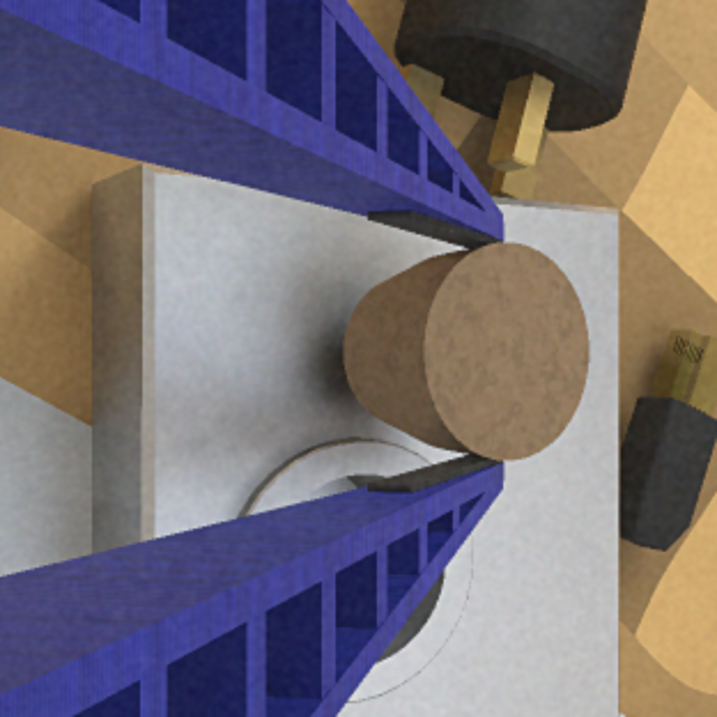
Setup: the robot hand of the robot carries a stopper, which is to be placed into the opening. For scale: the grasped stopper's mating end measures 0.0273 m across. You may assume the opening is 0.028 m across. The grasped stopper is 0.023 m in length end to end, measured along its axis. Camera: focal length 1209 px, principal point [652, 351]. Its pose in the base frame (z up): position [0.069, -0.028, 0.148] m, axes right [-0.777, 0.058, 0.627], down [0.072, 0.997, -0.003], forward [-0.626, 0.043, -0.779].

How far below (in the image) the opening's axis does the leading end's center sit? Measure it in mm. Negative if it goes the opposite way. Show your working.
Leading end at [407, 351], opening at [360, 571]
Gap along the axis ≈ 3.5 mm
Pushed straight in, it lands at [396, 351]
Its miss has a component of 222.2 px toward the top of the picture
Scale that way ≈ 6.91 px/mm
Offset = 222.2 / 6.91 = 32.2 mm
Final answer: -32.2
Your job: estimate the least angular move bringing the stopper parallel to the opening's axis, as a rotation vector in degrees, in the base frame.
[1, 9, 0]
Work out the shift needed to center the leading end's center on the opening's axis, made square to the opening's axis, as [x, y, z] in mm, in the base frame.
[8.1, 31.1, 0.0]
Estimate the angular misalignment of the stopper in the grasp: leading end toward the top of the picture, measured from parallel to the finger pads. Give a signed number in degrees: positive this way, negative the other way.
0
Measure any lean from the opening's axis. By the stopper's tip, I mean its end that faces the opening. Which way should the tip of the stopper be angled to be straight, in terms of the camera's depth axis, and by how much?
Away from the camera, 9°
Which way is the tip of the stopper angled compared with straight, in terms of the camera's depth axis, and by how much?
Toward the camera, 9°
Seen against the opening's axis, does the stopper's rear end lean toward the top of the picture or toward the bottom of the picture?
up
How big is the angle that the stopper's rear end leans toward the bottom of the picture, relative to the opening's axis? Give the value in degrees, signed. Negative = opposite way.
-2
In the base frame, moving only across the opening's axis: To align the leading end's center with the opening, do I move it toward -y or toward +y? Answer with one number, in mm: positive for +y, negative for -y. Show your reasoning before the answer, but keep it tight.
Move toward the bottom of the picture ≈ 32.2 mm, along [0.26, 0.97, 0.00]
Move away from the viewer ≈ 0.3 mm, along [-0.97, 0.26, 0.00]
y: 32.2 × 0.97 + 0.3 × 0.26 = 31.3 mm
Final answer: +31.3
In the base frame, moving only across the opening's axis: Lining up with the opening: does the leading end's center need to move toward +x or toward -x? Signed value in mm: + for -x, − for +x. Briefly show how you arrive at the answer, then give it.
Move toward the bottom of the picture ≈ 32.2 mm, along [0.26, 0.97, 0.00]
Move away from the viewer ≈ 0.3 mm, along [-0.97, 0.26, 0.00]
x: 32.2 × 0.26 + 0.3 × -0.97 = 8.1 mm
Final answer: -8.1
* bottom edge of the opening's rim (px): [342, 669]
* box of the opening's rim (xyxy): [266, 474, 444, 669]
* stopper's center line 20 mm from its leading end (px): [498, 351]
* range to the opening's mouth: 18.2 cm
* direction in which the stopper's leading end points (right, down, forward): [-0.74, 0.00, 0.67]
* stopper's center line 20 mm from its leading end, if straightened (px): [478, 351]
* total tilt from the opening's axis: 9°
